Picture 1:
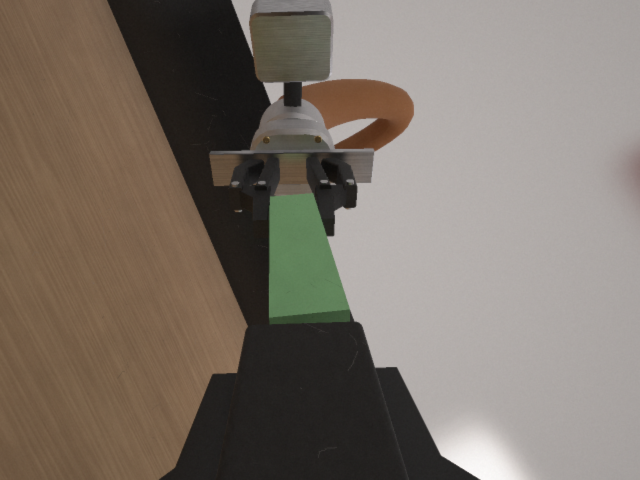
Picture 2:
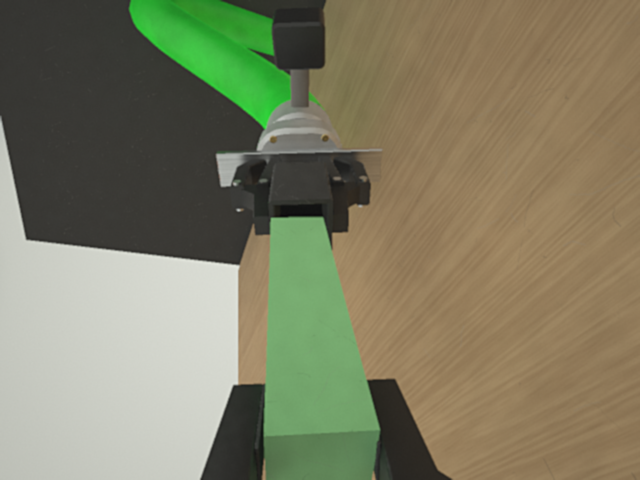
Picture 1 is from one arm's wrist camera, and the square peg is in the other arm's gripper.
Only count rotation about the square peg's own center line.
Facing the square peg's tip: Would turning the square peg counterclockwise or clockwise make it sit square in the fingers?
clockwise

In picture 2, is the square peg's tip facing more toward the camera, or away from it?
away
